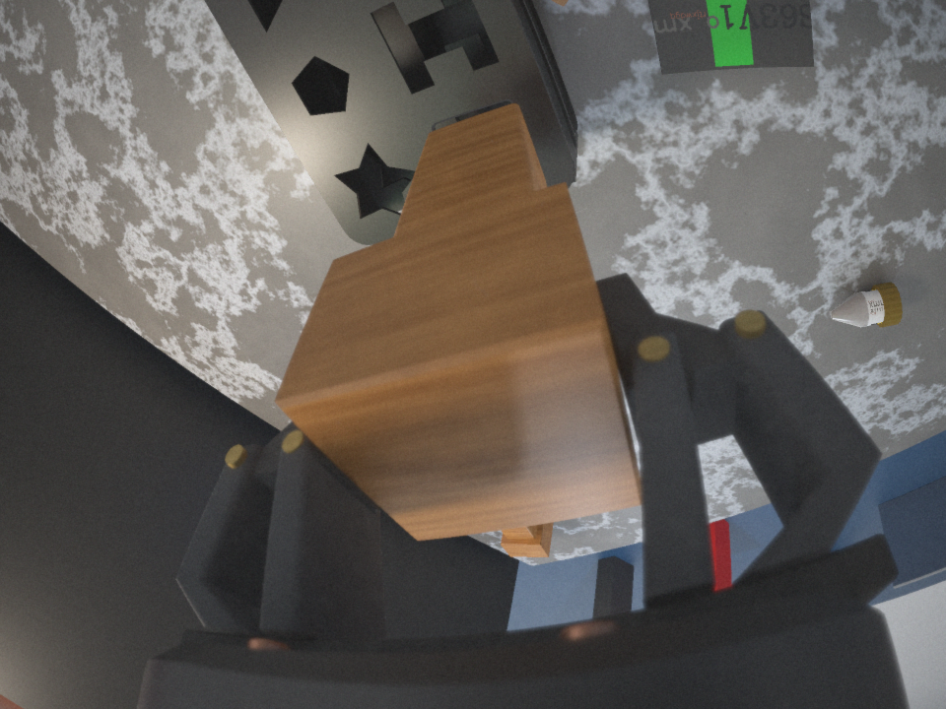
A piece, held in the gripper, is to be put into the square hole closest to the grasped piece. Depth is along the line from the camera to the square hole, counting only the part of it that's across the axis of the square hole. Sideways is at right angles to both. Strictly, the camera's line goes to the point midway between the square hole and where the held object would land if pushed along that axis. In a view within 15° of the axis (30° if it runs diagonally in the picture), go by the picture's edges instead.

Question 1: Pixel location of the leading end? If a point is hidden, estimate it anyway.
(488, 157)
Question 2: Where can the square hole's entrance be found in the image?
(486, 149)
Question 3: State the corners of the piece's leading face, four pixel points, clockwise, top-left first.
(430, 134), (515, 104), (542, 181), (463, 206)
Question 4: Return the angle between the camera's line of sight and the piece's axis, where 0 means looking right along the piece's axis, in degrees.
21°
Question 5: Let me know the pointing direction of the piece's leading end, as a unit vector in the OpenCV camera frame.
[0.03, -0.70, 0.72]
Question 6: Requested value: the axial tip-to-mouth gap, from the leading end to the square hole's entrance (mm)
25.8 mm
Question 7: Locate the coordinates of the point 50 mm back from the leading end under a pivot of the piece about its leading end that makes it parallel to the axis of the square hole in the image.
(459, 223)
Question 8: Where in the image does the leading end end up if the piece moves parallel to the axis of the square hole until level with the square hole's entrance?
(498, 134)
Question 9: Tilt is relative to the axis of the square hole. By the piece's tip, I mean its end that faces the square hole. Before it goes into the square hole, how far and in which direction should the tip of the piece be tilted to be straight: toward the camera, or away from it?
6° toward the camera
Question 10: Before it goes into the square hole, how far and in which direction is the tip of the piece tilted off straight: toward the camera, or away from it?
6° away from the camera
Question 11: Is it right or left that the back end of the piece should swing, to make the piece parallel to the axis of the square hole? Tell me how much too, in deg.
left, 8°
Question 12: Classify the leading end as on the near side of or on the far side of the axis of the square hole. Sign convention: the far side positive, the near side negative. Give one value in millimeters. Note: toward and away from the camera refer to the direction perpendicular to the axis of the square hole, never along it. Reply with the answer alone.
-9.2
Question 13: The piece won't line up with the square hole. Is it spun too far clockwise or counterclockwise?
It's spun 2° too far clockwise.
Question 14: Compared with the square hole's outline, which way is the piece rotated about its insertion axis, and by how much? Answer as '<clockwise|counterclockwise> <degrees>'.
clockwise 2
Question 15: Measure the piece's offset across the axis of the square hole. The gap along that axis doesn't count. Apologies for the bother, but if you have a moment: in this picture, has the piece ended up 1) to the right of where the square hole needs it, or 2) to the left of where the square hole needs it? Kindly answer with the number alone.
1
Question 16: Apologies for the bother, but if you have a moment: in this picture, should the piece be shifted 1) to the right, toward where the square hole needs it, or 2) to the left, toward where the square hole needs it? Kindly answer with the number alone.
2
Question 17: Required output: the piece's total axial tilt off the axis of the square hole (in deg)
10°
